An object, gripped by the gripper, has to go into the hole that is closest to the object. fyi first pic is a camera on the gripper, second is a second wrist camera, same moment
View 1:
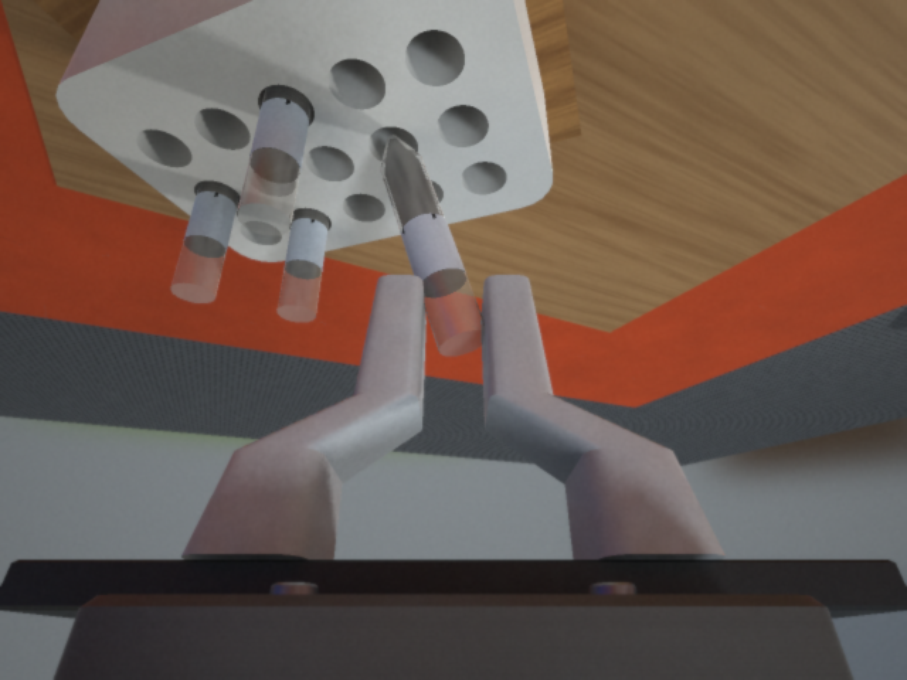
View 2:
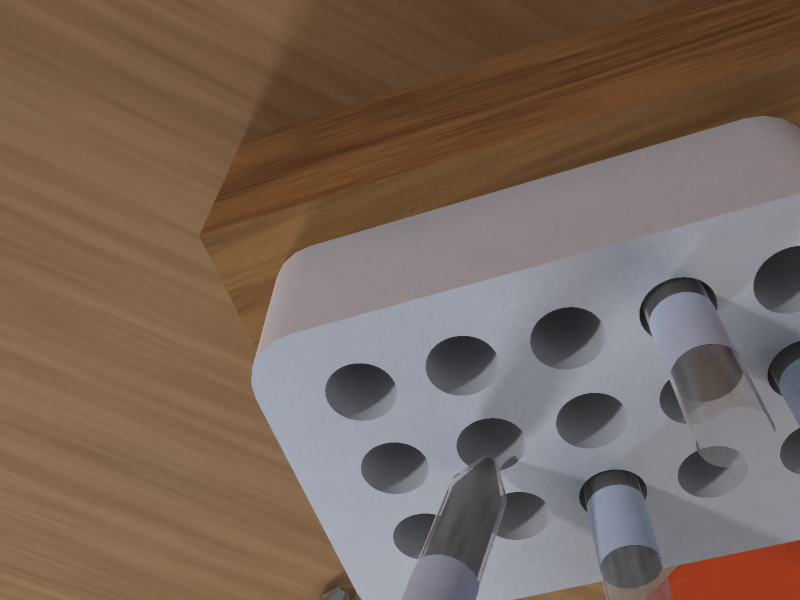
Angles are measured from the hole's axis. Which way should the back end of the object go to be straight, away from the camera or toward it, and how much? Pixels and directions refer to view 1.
Away from the camera, 4 degrees.
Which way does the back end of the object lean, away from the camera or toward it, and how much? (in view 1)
Toward the camera, 4 degrees.
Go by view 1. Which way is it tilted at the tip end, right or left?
left
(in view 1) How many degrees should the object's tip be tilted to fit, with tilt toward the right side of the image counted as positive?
17°
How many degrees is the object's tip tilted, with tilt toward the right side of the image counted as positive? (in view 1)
-17°
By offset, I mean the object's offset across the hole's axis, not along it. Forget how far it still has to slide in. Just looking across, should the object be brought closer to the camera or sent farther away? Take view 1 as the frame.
farther away
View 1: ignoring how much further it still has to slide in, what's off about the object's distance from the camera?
it's too close
